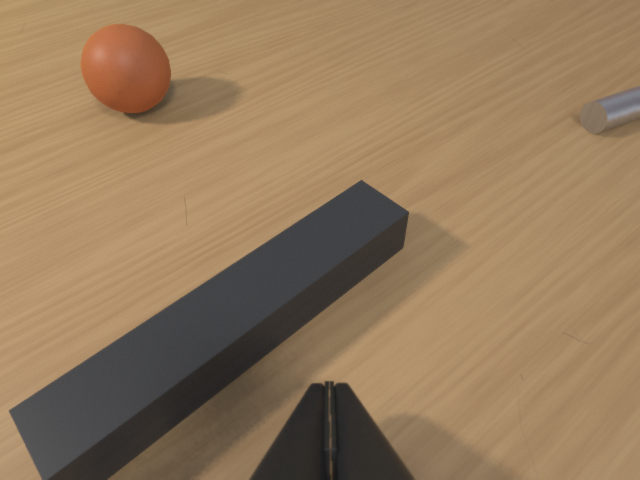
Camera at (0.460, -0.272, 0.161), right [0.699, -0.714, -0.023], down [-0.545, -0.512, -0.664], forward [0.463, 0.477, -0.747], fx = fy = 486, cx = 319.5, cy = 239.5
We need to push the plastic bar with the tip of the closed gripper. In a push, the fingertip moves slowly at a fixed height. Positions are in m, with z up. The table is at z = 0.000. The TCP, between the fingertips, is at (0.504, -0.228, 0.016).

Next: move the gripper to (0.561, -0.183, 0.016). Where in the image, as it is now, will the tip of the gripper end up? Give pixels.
(345, 229)

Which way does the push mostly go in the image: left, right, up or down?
up

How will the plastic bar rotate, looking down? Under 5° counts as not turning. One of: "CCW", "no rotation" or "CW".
CCW

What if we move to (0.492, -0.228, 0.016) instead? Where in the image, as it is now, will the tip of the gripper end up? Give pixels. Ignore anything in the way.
(301, 430)

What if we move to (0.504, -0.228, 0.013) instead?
(329, 405)

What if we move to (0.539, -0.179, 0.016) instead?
(300, 253)

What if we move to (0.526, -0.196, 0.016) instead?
(306, 298)
